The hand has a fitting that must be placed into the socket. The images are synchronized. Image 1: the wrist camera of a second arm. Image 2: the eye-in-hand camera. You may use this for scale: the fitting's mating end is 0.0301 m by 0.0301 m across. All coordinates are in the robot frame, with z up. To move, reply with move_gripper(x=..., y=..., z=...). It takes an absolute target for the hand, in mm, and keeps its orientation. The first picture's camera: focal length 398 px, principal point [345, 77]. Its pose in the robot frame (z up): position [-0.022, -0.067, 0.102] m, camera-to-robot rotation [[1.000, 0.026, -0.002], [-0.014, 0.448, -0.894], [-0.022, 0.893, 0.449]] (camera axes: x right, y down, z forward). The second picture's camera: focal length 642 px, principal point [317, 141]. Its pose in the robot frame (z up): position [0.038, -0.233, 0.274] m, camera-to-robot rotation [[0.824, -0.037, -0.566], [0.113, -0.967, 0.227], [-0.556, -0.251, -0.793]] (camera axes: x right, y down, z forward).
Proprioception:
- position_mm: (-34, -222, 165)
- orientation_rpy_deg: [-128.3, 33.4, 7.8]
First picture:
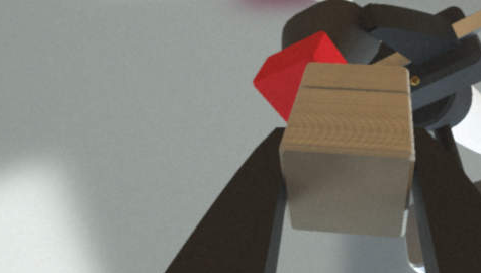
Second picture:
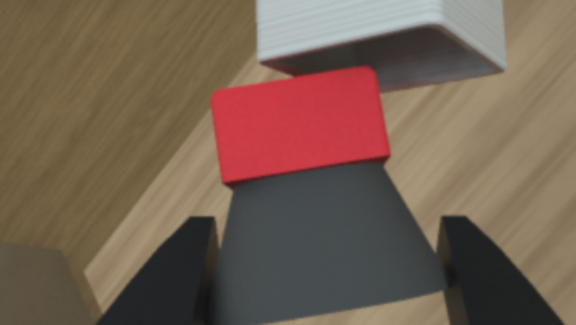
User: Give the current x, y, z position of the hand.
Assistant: (-34, -222, 165)
